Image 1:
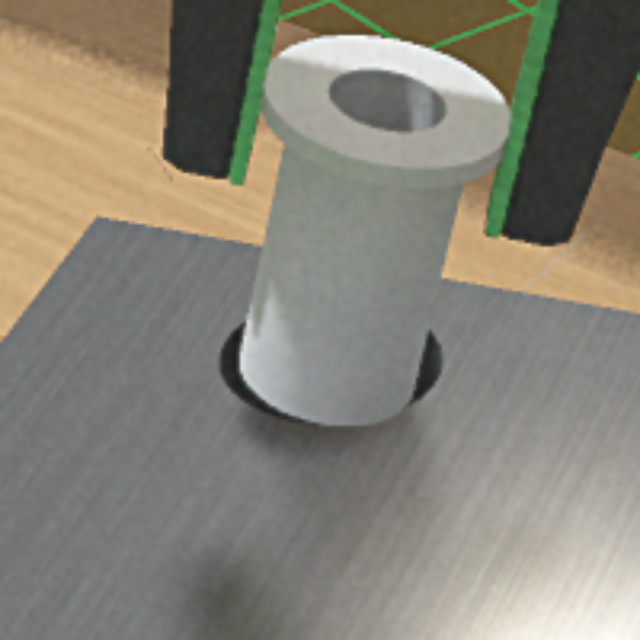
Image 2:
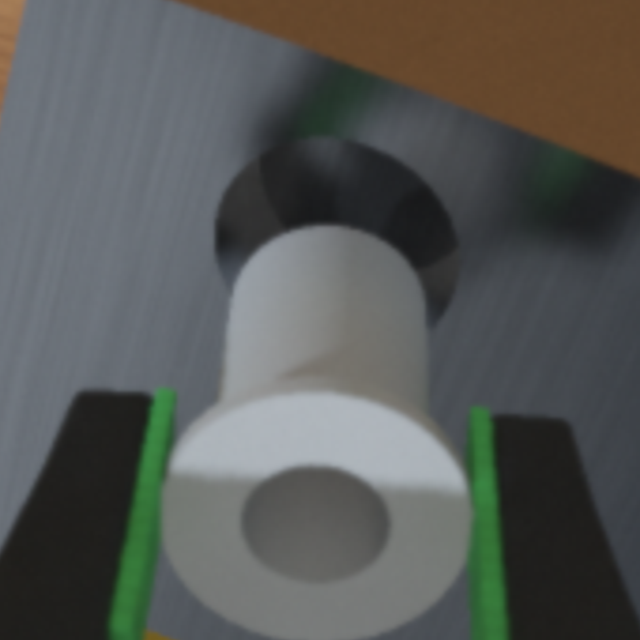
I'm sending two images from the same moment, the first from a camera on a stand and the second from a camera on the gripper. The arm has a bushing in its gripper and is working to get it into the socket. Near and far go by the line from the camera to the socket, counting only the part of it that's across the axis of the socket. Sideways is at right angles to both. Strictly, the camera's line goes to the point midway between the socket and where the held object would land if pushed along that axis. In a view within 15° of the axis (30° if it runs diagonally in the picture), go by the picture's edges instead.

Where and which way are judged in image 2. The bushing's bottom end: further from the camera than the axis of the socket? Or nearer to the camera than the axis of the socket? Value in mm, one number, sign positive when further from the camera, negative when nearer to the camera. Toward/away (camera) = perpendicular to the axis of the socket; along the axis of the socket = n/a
4.5
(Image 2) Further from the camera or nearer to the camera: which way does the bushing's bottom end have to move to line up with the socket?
nearer
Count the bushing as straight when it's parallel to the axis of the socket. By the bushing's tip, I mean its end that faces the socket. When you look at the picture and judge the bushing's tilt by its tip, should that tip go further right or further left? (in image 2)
The tip should go further right.
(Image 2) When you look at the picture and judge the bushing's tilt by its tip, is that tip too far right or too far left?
The tip is too far left.
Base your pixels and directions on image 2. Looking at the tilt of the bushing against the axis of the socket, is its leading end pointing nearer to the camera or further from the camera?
further
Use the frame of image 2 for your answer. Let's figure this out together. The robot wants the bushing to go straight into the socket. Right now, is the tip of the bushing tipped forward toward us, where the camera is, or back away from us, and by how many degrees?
Back away from us, 4.2 degrees.
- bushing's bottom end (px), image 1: (326, 373)
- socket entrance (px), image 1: (330, 359)
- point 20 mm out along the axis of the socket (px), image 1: (329, 172)
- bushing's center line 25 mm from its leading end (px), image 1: (379, 138)
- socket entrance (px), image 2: (335, 252)
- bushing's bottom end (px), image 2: (328, 311)
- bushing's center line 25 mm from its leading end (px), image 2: (317, 492)
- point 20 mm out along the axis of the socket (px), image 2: (274, 382)
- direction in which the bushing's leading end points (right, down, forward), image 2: [0.03, -0.62, 0.79]
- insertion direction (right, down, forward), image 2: [0.22, -0.60, 0.76]
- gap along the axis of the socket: 1.7 mm
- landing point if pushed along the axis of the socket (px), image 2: (332, 301)
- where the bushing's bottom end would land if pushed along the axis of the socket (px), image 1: (326, 388)
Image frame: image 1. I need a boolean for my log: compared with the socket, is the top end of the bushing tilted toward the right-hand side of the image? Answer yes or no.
yes
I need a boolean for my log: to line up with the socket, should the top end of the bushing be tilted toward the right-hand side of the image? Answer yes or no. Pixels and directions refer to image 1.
no
